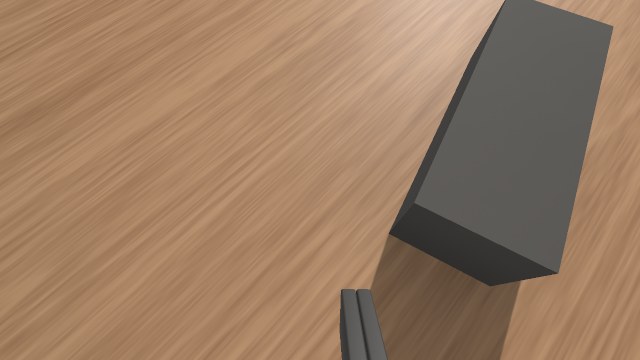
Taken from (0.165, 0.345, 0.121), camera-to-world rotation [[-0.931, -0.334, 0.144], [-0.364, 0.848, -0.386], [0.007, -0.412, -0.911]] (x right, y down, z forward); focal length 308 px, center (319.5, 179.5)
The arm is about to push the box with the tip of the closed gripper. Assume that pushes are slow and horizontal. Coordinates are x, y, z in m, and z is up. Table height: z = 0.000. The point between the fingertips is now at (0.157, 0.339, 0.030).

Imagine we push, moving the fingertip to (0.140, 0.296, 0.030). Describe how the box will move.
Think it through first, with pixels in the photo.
The push goes from (354, 308) to (448, 193).
In the photo, it goes mostly up.
The center of mass is at (500, 130). Projected to the push's height, it's at (518, 111).
The push's line passes through the center of mass.
Pushing up, through the center of mass, slides it with almost no turn.
Answer: It slides along with almost no turn.
